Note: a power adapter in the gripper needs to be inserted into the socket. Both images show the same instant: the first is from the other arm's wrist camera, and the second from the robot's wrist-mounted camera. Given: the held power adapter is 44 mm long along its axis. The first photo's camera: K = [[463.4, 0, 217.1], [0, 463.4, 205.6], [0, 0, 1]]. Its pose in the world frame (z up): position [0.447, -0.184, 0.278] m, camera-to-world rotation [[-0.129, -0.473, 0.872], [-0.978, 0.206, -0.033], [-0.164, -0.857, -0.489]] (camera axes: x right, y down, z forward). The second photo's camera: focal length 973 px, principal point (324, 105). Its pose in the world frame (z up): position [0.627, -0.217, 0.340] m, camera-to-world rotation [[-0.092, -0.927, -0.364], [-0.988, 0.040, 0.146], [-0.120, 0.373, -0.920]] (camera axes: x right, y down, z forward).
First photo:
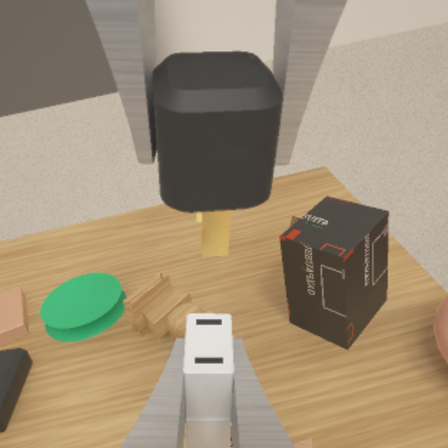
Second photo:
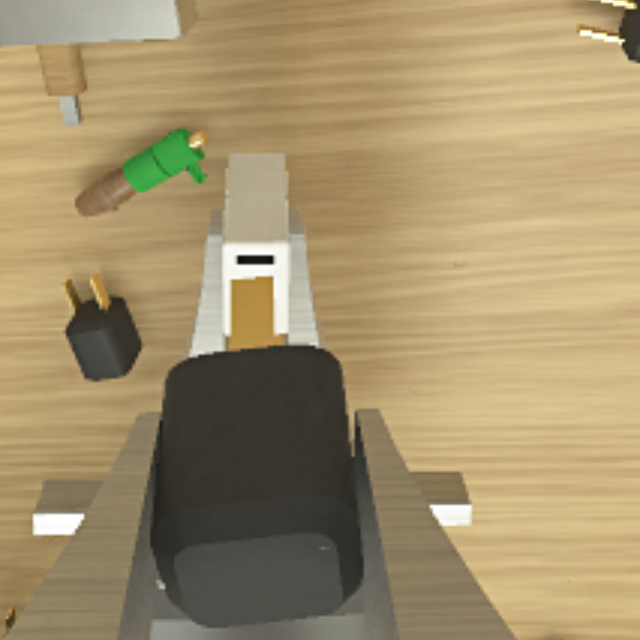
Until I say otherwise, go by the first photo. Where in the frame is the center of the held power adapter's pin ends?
(211, 236)
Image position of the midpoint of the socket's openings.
(208, 340)
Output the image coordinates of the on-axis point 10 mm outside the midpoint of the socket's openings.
(209, 310)
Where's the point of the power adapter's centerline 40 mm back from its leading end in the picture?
(215, 88)
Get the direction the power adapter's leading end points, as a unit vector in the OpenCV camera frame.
[-0.03, 0.77, 0.64]
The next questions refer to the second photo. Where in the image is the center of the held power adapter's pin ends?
(257, 310)
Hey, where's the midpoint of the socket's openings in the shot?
(255, 290)
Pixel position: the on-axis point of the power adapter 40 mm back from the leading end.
(260, 550)
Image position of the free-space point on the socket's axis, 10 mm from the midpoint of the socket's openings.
(255, 323)
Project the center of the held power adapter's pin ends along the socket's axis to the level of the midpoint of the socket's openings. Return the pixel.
(258, 232)
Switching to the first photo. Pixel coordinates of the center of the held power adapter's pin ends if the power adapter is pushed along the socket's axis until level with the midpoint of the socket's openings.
(210, 307)
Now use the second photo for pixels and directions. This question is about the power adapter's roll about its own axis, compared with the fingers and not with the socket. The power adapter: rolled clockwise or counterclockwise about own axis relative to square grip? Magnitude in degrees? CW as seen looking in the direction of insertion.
counterclockwise, 7.3°
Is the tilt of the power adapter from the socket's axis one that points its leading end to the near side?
yes
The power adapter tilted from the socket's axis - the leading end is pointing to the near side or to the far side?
near side
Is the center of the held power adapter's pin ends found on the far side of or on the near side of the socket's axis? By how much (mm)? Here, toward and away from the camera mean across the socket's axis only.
near side, 12 mm
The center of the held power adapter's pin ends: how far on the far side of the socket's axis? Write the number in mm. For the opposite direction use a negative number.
-12
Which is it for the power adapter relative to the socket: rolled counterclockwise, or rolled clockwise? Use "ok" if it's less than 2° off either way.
counterclockwise
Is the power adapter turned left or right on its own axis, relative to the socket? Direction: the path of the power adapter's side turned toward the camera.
left
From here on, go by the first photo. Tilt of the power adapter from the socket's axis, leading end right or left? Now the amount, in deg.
left, 0.8°
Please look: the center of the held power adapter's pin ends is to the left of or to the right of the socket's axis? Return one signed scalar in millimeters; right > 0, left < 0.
0
